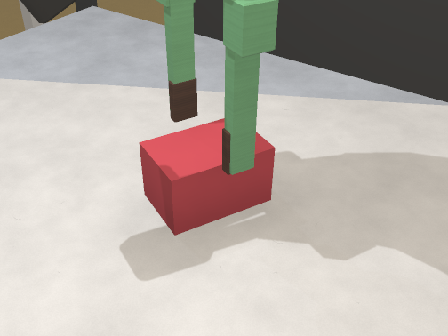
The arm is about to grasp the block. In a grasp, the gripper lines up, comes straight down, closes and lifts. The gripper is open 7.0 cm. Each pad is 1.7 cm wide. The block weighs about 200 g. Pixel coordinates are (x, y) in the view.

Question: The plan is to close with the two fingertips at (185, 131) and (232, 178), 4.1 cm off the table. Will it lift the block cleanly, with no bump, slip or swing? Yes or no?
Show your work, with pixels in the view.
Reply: Way in: clear.
The fingers overlap it by 0.7 cm from their tips.
Width at the pads: 5.4 cm
Once gripped, the pads press on it head-on.
Weight: about 200 g
Center of mass: (206, 172), 0.1 cm horizontally from the middle of where it's gripped
The pads can hold that.
Answer: Yes
